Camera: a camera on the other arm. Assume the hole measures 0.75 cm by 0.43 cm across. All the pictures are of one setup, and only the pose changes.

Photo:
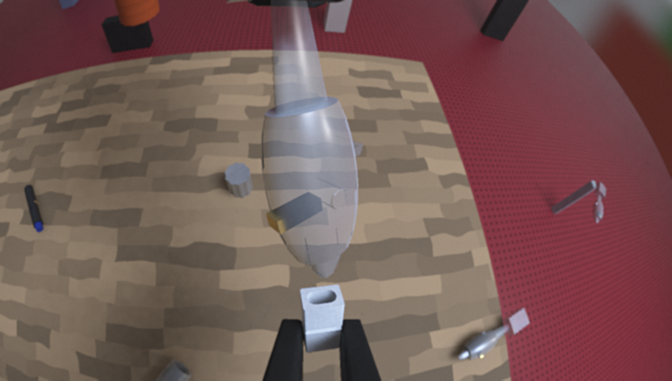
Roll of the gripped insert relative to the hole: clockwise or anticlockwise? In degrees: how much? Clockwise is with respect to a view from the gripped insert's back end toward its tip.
30° anticlockwise

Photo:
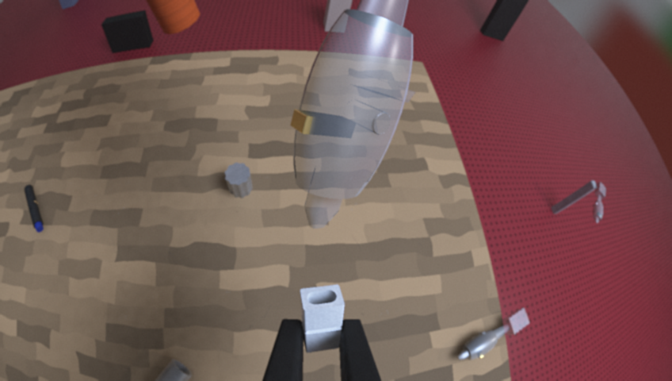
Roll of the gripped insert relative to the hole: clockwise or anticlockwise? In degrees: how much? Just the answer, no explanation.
24° anticlockwise

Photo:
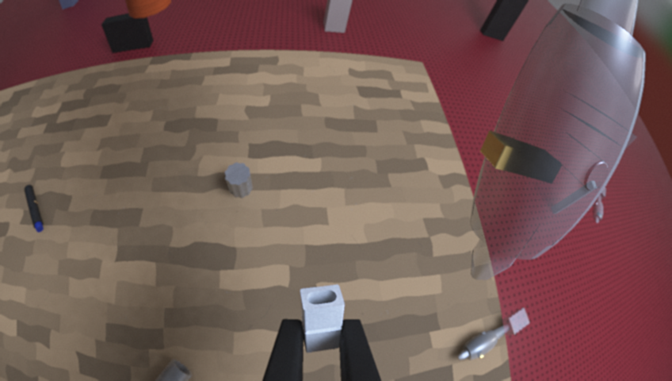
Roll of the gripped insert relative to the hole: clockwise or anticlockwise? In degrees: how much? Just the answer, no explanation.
10° clockwise

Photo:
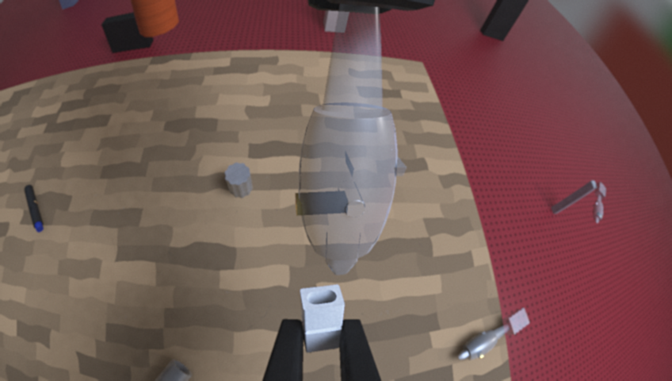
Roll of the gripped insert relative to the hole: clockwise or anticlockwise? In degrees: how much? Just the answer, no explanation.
3° clockwise

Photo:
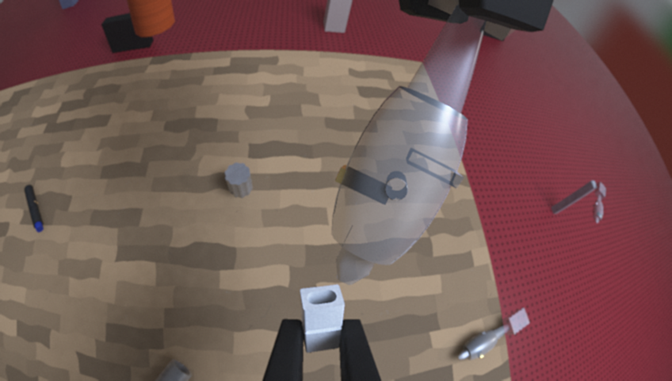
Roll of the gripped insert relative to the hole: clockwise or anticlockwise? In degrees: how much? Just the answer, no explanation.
28° clockwise

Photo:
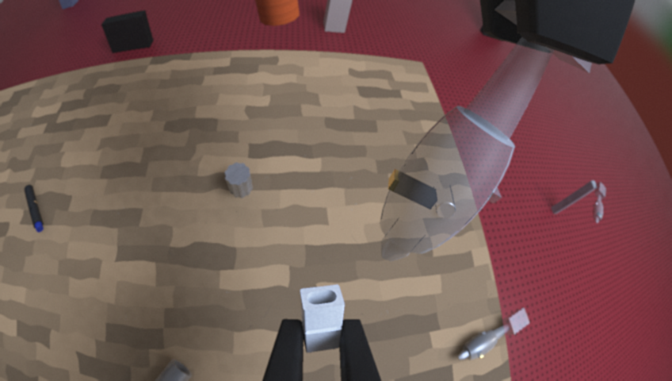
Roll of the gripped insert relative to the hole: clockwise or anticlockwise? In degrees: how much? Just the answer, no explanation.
22° clockwise

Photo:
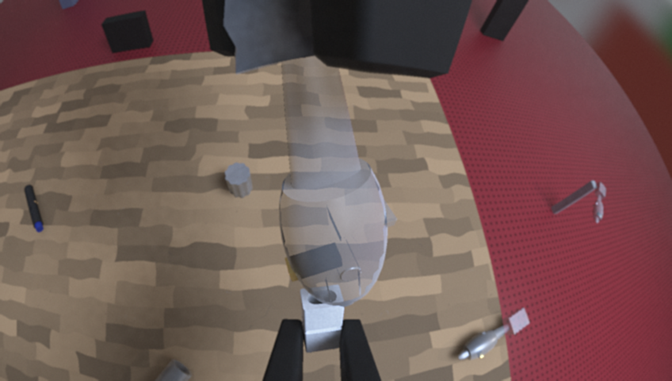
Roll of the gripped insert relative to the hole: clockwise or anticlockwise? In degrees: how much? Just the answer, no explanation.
6° anticlockwise

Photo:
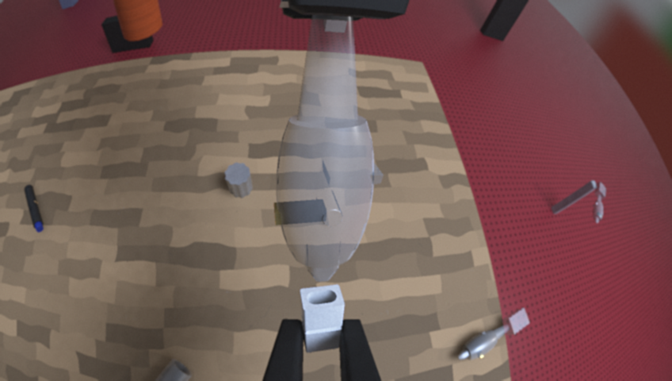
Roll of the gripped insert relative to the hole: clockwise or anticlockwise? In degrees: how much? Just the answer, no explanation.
0°
